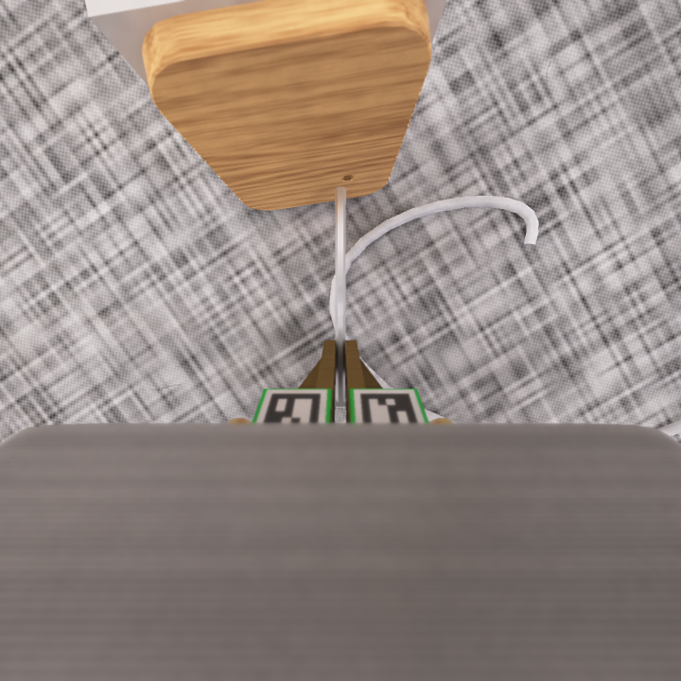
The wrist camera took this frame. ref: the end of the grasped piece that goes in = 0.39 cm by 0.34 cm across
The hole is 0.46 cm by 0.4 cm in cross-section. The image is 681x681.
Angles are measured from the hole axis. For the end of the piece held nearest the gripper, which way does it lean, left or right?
left
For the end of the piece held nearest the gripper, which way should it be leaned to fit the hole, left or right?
right
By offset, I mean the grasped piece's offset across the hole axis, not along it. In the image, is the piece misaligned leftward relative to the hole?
Yes
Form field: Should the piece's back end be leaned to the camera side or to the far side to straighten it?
The back end should be leaned 2.5° to the camera side.
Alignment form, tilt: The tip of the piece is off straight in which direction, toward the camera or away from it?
The tip is off straight by 2.5° toward the camera.
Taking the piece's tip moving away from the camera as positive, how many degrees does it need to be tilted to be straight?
2.5°
